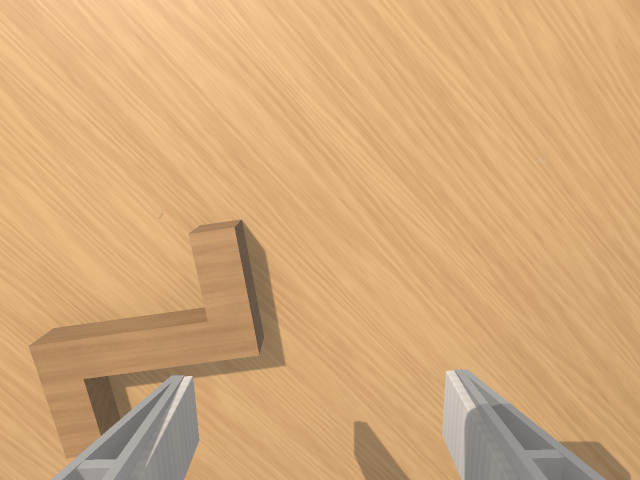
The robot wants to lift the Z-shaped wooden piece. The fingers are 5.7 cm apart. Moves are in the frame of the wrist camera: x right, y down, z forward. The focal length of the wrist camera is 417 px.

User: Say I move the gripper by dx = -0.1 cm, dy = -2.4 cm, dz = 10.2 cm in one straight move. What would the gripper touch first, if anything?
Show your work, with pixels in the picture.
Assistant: Path of the gripper's tip: (320, 405) to (317, 269)
Height above the table: 8.4 cm to -2.0 cm
After 6.9 cm, a finger hits the Z-shaped wooden piece at (242, 278).
Answer: The Z-shaped wooden piece
